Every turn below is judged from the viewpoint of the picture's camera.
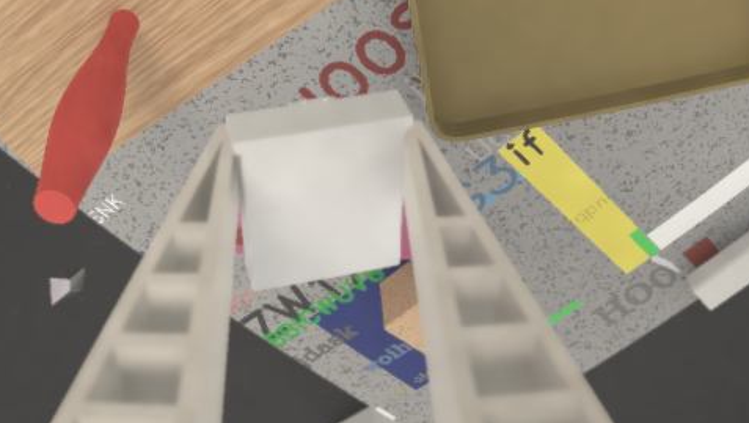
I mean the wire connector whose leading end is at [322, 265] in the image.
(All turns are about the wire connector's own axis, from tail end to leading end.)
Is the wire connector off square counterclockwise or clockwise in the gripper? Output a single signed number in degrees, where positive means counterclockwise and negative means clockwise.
13
